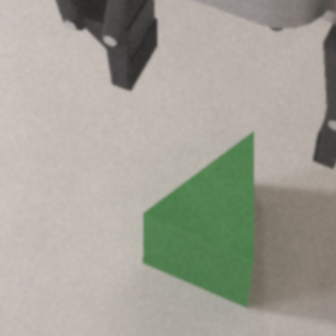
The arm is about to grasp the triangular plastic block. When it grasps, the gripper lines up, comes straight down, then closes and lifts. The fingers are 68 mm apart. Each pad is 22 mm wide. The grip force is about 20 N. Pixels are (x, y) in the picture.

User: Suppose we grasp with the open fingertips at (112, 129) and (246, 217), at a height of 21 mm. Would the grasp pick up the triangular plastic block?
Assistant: No
